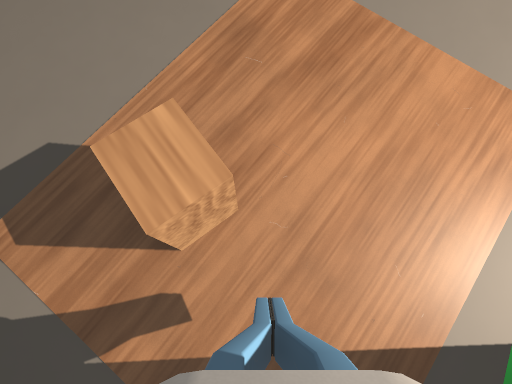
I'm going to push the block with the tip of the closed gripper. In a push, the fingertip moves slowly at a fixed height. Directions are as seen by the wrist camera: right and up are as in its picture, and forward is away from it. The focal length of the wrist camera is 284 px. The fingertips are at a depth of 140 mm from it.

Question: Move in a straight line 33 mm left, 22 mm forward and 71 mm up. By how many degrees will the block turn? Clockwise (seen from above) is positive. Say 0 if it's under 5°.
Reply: -31
